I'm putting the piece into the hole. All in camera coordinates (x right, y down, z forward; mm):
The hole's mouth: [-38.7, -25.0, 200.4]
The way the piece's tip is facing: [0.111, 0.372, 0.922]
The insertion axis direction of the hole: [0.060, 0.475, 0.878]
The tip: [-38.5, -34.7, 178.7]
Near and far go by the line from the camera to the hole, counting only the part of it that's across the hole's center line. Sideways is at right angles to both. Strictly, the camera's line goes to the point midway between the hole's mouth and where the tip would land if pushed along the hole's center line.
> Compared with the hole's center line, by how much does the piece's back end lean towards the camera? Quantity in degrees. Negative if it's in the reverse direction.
5
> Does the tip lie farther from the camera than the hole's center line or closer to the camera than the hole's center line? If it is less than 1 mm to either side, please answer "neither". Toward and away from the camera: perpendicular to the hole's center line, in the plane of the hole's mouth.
Closer
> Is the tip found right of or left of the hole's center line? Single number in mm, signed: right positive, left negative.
0.8
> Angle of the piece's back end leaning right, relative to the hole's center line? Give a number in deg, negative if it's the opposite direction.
-5
